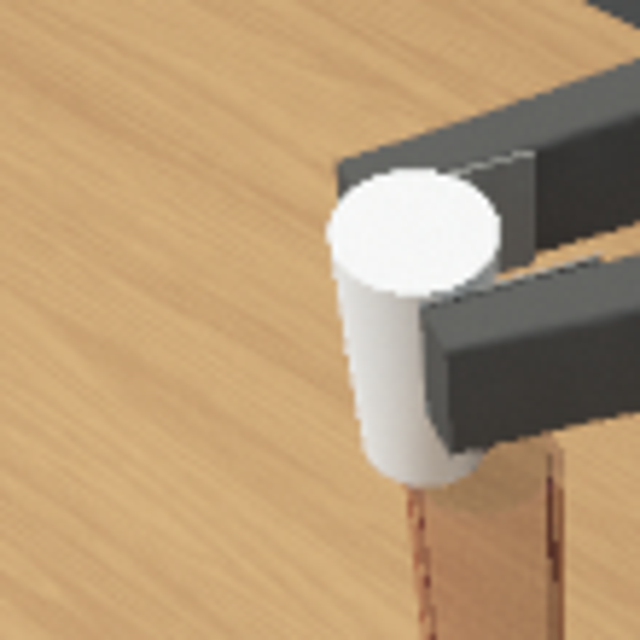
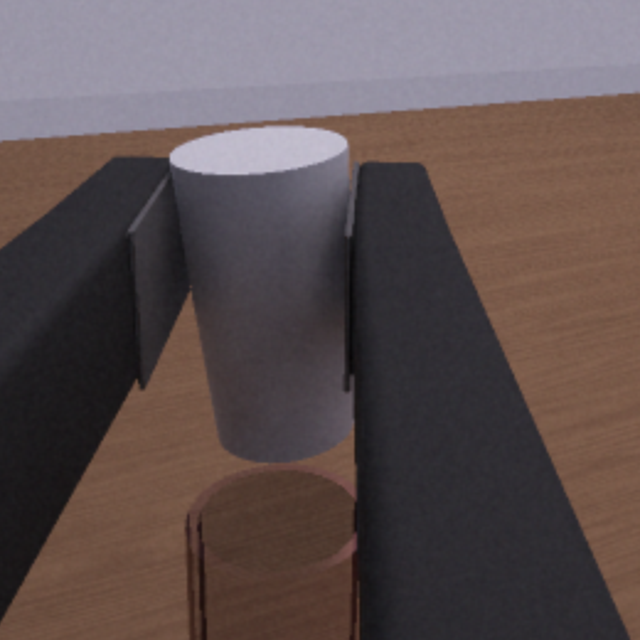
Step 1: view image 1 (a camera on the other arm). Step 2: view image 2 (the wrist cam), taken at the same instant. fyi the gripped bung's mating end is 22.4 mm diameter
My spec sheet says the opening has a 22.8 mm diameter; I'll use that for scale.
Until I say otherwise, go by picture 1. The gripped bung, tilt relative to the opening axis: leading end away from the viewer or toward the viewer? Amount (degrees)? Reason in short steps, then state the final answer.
If it were straight, the gripped bung would be seen about 46° from end-on
It's seen about 41° from end-on
Its top leans 46 - 41 = 5° toward the viewer, so its leading end points away from the viewer
=> 5 deg away

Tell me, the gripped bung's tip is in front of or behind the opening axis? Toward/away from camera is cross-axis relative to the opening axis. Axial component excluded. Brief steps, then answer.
Picture 1: leading end at [426, 436], opening at [483, 463]
Picture 2: leading end at [286, 424], opening at [279, 517]
Let g be the gap along the axis, d the offset away from picture 1's camera, and s the offset to the right in picture 1
s ≈ -8.8 mm
In picture 1 it looks 4.6 mm out along the axis: 0.71 g + 0.7 d + 0.01 s = 4.6
In picture 2 it looks 13.1 mm out along the axis: 0.8 g - 0.25 d - 0.54 s = 13.1
Solving: g = 9.5 mm, d = -3.0 mm
=> in front

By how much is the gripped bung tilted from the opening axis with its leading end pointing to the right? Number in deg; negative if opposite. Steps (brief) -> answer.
Leading end at [426, 436]
30 mm back along its center line: [418, 297]
If it were straight, that would be at [412, 285]
The difference has a component of 5.2 px to the right
At about 6.86 px/mm, that's 5.2 / 6.86 = 0.8 mm
Its top leans asin(0.8 / 30) = 2° that way, so its leading end points to the left
=> -2

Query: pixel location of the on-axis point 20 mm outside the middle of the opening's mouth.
[477, 369]

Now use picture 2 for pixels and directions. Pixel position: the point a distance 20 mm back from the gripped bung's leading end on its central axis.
[274, 301]

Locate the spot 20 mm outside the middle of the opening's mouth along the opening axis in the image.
[279, 393]

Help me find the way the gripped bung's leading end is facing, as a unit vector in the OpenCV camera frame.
[0.04, 0.95, 0.32]

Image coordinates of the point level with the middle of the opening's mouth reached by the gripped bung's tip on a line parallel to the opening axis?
[286, 478]

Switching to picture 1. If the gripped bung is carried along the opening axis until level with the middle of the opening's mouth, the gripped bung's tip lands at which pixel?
[430, 479]

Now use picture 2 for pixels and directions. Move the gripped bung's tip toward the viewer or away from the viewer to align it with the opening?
toward
